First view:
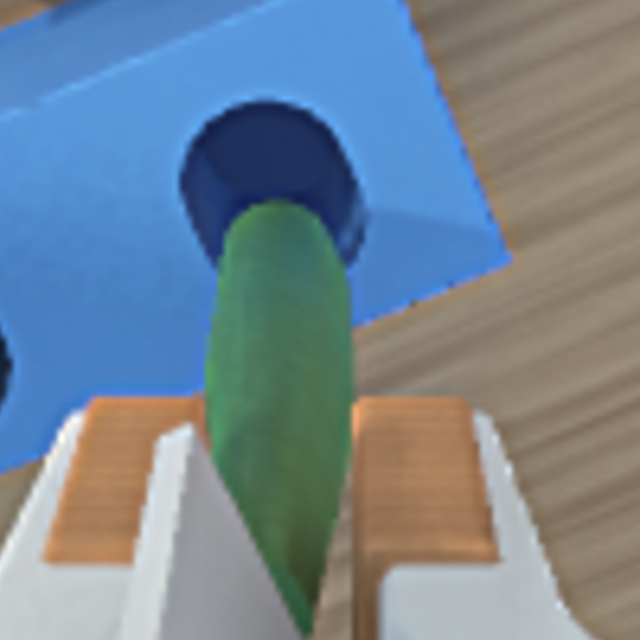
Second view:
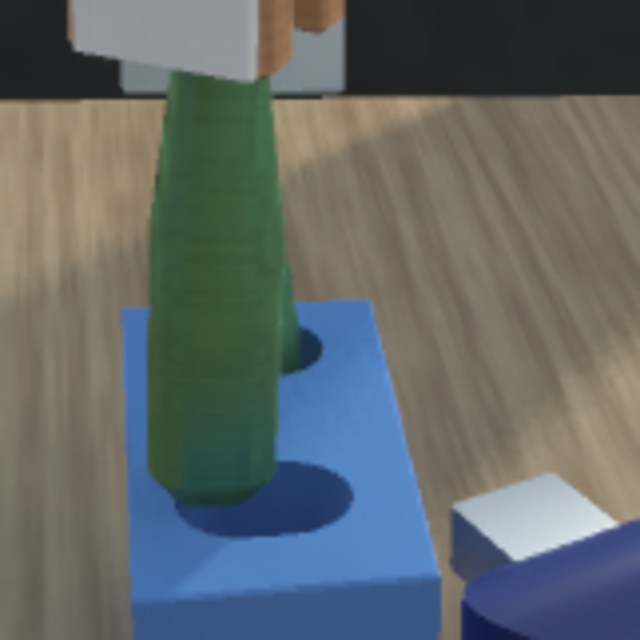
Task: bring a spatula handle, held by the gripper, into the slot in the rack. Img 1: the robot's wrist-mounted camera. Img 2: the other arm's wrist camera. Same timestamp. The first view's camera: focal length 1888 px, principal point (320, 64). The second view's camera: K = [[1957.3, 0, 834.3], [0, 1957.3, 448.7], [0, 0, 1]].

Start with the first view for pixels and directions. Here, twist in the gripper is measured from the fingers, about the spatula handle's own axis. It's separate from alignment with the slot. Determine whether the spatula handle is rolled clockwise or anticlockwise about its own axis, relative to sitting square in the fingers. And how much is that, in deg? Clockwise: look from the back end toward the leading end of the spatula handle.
25° anticlockwise

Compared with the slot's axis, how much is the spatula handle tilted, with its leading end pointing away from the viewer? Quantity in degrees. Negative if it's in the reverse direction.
3

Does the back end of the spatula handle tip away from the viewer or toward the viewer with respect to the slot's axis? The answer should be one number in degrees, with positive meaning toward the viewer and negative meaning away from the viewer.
3

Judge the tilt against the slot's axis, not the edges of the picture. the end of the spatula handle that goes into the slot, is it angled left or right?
right

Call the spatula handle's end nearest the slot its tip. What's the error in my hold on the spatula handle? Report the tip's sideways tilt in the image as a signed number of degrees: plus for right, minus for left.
3°

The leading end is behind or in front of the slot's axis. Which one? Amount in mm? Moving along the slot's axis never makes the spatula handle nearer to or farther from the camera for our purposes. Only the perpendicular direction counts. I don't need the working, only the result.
6.8 mm behind

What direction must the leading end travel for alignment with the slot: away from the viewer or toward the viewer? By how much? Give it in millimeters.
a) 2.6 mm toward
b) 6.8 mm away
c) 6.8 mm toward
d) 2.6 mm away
c

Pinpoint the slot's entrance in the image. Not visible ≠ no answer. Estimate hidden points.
(274, 201)

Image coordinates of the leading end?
(288, 260)

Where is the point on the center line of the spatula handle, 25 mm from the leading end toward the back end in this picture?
(283, 343)

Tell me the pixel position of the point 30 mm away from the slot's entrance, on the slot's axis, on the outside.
(286, 305)

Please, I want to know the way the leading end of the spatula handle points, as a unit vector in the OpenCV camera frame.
[0.00, -0.22, 0.98]

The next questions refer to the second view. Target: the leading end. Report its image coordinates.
(212, 494)

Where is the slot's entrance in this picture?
(265, 498)

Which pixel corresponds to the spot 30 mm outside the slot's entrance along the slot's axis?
(258, 300)

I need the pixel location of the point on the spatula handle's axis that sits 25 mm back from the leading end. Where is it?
(215, 326)

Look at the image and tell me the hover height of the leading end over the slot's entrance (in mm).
0.5

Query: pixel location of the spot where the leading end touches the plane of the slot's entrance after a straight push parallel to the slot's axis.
(212, 497)

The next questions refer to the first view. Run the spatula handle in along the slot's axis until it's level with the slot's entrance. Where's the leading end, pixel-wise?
(287, 259)
